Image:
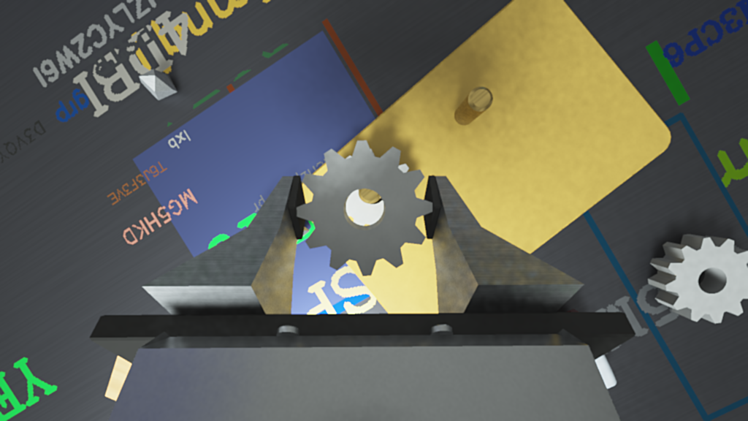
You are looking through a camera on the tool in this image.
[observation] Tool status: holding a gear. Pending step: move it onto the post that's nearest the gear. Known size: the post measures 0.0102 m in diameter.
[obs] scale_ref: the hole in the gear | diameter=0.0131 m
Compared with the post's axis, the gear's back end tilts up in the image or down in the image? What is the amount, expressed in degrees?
1° down
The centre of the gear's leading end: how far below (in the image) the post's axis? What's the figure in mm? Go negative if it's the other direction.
5
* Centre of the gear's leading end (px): (364, 206)
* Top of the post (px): (369, 192)
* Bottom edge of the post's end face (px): (369, 200)
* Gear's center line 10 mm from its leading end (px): (364, 209)
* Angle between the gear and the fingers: 44°
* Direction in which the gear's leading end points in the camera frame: [0.00, -0.09, 1.00]
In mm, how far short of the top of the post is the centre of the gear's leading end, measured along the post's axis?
Hard to tell from nearly end-on: probably 21 to 37 mm. A side view would help.
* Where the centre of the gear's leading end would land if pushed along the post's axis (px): (370, 202)
